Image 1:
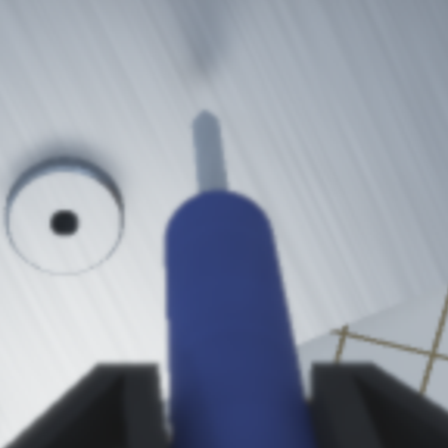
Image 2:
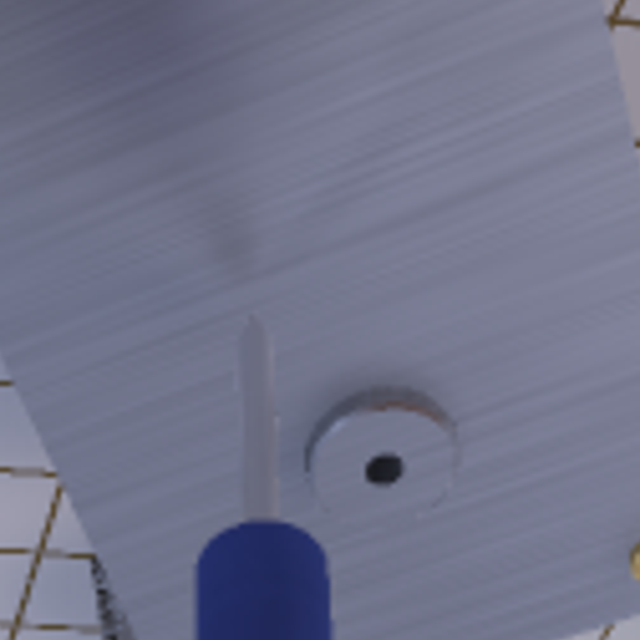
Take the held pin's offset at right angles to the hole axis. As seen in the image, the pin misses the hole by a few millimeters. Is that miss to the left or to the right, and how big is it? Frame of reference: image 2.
To the left, 6.8 mm

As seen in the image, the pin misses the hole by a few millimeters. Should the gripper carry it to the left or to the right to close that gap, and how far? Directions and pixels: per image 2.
To the right, 6.8 mm

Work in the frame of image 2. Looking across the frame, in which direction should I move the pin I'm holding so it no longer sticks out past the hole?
To the right.

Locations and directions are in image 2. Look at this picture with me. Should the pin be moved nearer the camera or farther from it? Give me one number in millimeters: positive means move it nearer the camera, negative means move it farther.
-16.2 mm

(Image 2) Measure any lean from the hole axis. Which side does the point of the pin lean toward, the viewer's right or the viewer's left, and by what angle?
The viewer's right, 5°

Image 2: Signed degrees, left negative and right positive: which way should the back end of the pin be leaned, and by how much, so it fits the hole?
+5°

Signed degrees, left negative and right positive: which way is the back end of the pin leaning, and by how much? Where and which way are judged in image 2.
-5°
